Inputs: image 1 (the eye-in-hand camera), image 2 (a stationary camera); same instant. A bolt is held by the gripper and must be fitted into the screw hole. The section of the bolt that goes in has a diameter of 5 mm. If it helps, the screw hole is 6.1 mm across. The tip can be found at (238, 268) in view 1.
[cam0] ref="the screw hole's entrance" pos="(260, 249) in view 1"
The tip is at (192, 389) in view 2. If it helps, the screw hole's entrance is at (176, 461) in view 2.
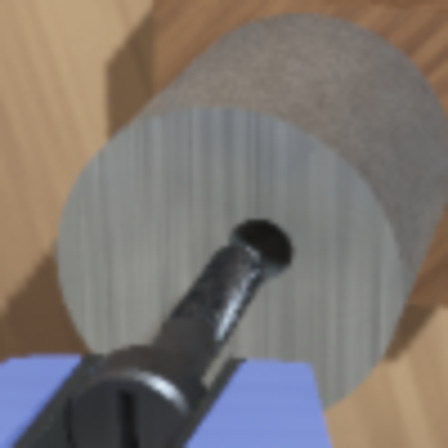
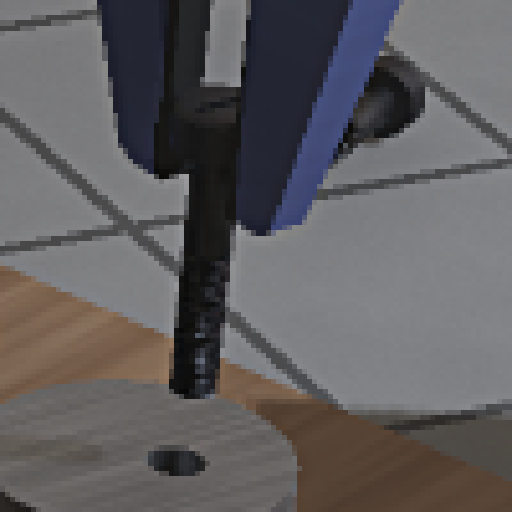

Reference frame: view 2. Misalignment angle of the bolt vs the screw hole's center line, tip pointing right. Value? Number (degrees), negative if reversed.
0

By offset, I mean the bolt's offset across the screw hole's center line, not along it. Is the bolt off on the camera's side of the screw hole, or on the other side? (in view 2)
the other side

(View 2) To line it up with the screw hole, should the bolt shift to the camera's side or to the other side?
the camera's side

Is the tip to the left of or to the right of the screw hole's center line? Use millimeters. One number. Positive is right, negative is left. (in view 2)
0.9

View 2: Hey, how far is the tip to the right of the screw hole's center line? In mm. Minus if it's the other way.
0.9
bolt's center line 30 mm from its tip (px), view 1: (133, 425)
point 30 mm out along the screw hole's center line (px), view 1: (165, 392)
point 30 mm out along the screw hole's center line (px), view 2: (204, 189)
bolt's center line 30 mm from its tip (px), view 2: (221, 113)
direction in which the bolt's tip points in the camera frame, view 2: [-0.05, 0.82, 0.57]
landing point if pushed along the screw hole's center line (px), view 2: (185, 458)
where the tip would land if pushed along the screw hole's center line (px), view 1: (259, 237)

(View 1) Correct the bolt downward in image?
Yes

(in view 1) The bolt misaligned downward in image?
No
